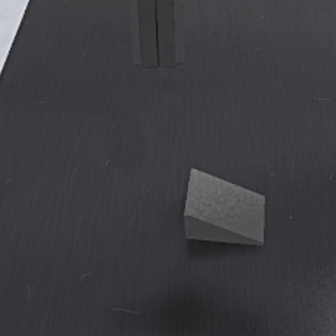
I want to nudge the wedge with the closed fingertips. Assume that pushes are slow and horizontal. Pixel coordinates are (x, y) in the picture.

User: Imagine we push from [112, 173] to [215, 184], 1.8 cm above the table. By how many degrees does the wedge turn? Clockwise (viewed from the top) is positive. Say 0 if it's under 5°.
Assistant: 29
